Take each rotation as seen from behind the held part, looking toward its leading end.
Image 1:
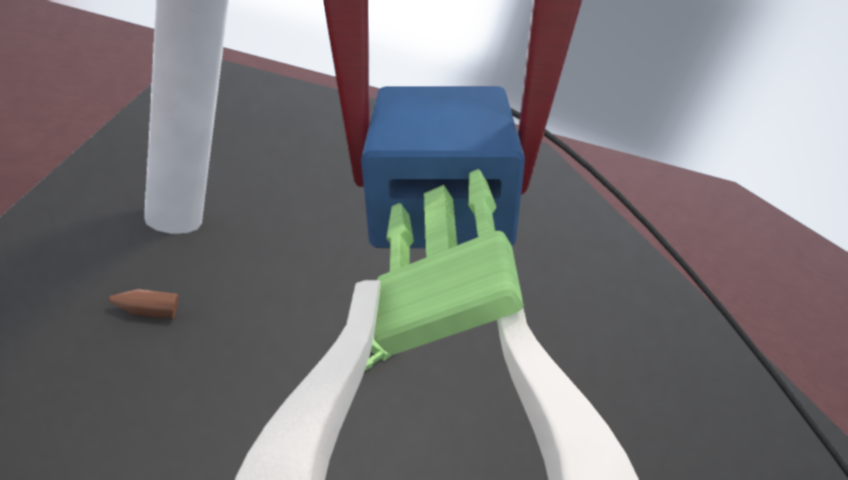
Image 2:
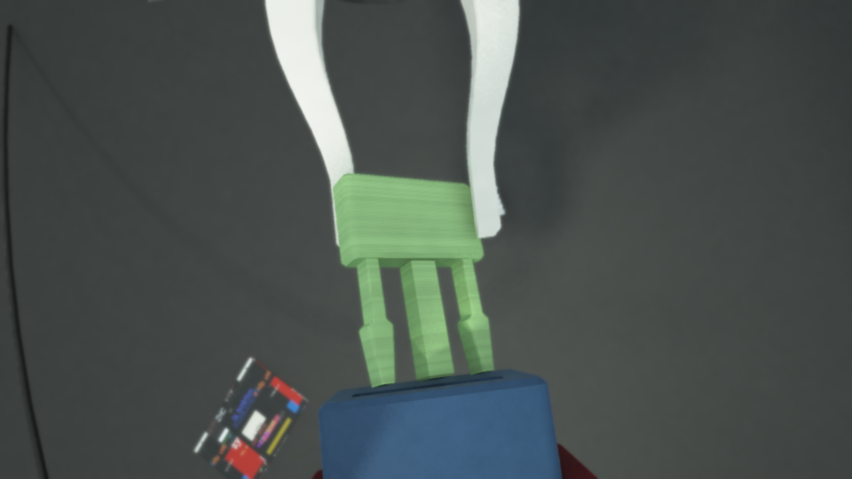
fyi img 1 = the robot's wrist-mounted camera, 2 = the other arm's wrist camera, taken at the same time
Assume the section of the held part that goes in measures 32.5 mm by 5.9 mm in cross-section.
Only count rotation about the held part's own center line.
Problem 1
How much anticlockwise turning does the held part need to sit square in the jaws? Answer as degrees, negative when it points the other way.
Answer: -27.3
